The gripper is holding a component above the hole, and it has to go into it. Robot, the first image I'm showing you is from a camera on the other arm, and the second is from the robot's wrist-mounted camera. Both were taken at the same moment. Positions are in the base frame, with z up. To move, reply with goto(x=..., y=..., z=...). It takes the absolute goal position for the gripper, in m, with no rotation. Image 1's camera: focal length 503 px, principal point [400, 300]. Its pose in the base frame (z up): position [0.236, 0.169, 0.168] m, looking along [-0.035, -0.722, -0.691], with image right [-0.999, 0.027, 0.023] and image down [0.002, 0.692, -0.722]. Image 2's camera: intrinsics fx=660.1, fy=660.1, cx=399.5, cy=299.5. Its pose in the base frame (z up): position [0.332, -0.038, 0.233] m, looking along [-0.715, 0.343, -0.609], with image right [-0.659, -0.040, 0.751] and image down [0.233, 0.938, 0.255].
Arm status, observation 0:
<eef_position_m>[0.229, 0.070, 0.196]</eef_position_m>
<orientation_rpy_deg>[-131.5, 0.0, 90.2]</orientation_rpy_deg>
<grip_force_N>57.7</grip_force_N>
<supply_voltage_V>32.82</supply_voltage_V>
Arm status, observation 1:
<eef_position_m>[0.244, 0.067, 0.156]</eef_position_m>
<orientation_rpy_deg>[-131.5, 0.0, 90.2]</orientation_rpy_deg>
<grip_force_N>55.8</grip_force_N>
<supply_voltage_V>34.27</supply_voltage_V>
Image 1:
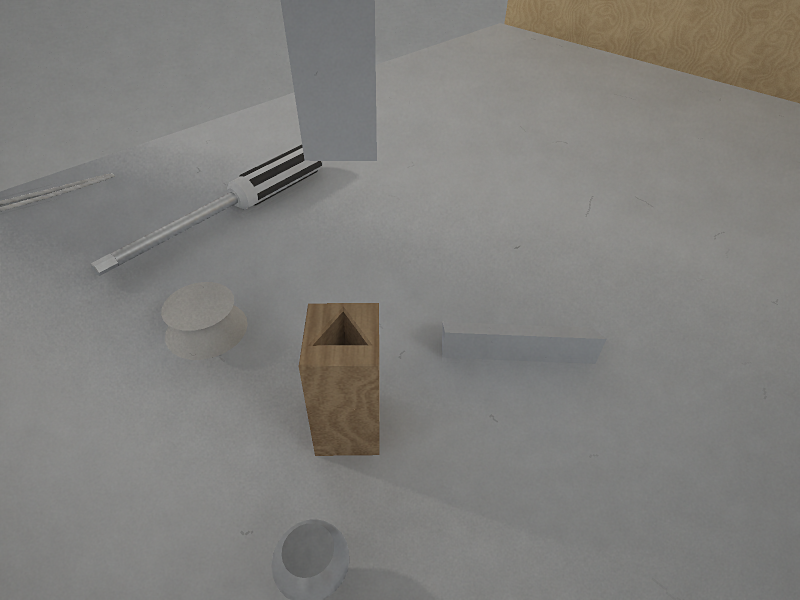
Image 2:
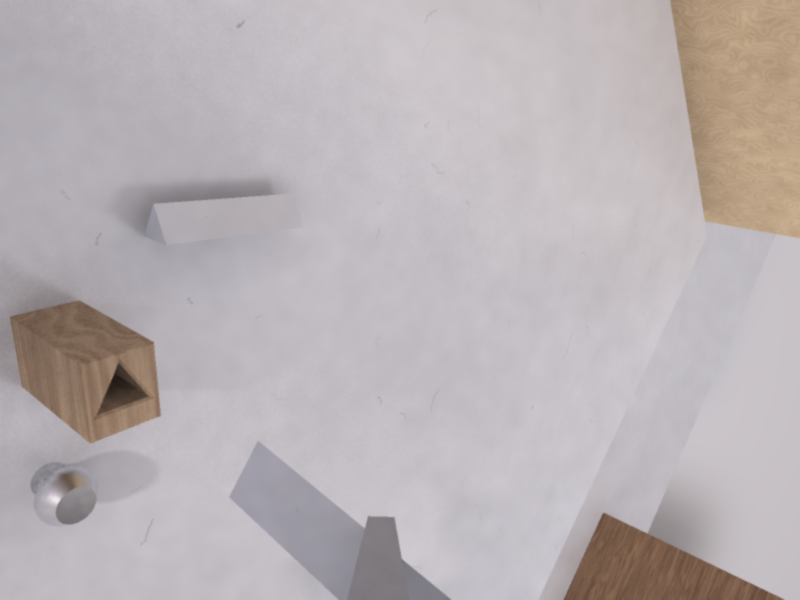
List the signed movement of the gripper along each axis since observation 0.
[0.015, -0.003, -0.040]

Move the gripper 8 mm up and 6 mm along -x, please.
goto(x=0.238, y=0.067, z=0.164)

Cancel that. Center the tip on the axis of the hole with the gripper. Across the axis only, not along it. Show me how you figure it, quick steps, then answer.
Now at [0.244, 0.067, 0.156]
Move by [0.004, 0.000, 0.000]
x: 0.244 + 0.004 = 0.248
y: 0.067 + 0.000 = 0.067
z: 0.156 + 0.000 = 0.156
=> goto(x=0.248, y=0.067, z=0.156)
